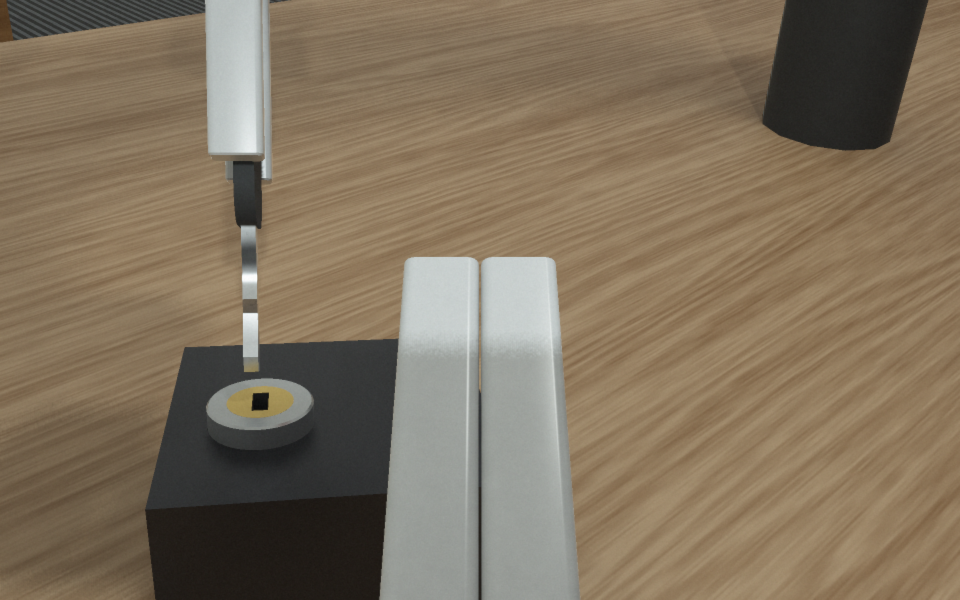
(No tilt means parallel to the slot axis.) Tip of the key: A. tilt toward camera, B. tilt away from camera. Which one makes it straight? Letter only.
B

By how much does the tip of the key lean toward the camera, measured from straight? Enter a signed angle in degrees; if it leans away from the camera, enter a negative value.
23°

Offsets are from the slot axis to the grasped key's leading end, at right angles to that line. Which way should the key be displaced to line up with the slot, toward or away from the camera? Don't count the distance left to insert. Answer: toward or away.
toward

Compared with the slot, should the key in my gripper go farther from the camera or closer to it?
It should go closer to the camera.

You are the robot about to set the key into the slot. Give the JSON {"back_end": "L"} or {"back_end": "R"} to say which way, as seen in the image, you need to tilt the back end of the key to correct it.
{"back_end": "L"}

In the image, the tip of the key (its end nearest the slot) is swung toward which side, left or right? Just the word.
left

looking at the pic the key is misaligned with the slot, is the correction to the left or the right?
to the right

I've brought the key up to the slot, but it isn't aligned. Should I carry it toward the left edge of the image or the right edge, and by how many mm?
The right edge, 1.3 mm

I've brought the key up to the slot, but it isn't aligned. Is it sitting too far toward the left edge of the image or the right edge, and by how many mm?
The left edge, 1.3 mm
